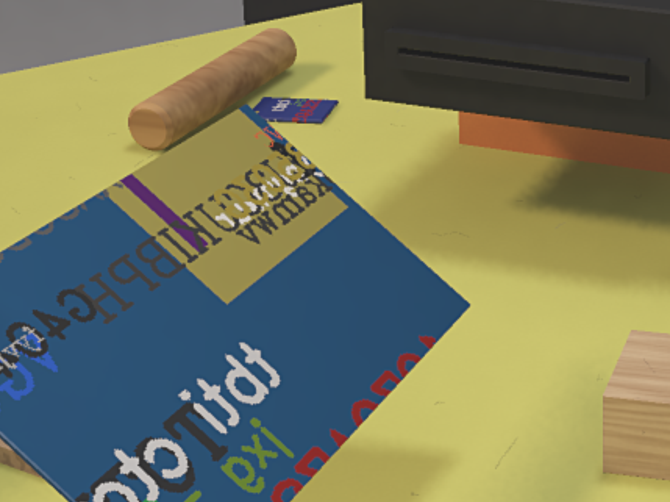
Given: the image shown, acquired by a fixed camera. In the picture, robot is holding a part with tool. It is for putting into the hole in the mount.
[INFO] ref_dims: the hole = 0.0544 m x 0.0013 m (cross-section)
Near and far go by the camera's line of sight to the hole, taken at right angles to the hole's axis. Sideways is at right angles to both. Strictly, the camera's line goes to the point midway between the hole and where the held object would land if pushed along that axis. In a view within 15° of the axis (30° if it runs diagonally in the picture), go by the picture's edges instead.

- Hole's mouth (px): (511, 65)
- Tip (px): (357, 204)
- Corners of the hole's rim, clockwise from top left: (402, 48), (624, 76), (624, 82), (402, 54)
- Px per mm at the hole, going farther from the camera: 4.0
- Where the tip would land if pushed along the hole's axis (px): (512, 78)
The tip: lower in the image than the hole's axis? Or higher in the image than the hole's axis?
Lower
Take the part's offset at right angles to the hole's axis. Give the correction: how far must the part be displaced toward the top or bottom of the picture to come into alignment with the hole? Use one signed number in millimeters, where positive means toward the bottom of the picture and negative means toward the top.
-2.3 mm
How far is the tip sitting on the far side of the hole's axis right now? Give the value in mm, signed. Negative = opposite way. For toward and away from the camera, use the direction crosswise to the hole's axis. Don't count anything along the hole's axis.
1.9
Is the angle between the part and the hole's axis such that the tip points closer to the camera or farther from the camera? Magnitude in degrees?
1 degree farther
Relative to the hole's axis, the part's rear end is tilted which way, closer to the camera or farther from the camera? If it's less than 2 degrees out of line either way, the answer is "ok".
ok
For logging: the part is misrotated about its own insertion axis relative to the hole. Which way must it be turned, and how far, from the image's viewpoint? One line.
counterclockwise 37 degrees
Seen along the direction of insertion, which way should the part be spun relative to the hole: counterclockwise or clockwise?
It should be spun counterclockwise.
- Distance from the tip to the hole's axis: 3.0 mm
